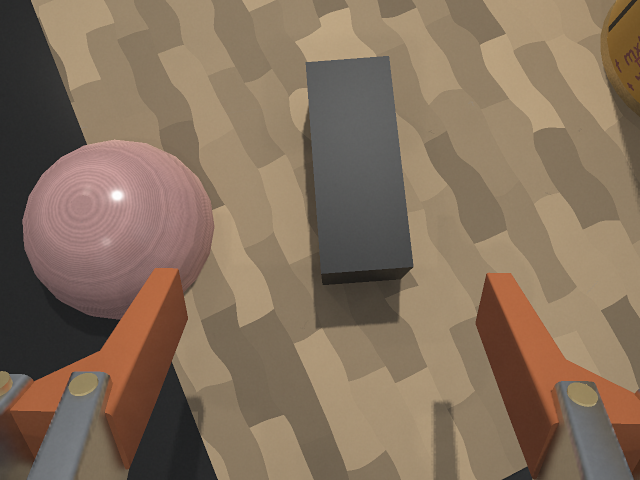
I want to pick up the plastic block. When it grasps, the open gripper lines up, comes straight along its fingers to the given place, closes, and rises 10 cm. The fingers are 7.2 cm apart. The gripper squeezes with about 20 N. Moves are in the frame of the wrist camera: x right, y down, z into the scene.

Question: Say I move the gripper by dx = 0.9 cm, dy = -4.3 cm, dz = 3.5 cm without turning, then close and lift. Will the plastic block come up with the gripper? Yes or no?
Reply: Yes
